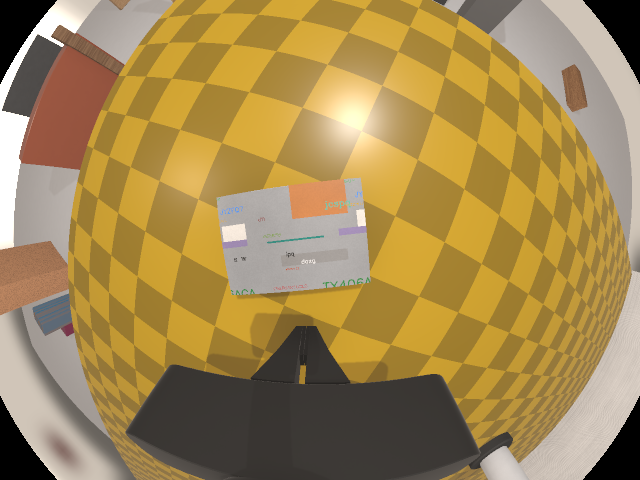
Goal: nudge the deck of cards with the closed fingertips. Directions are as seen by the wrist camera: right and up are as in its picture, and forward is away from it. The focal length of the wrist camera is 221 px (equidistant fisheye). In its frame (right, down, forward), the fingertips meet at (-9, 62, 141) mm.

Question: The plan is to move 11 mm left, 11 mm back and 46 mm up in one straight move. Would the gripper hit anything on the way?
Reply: Yes

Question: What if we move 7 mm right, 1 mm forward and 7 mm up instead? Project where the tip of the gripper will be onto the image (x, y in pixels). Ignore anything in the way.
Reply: (317, 322)

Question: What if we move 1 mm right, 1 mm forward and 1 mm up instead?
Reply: (307, 329)
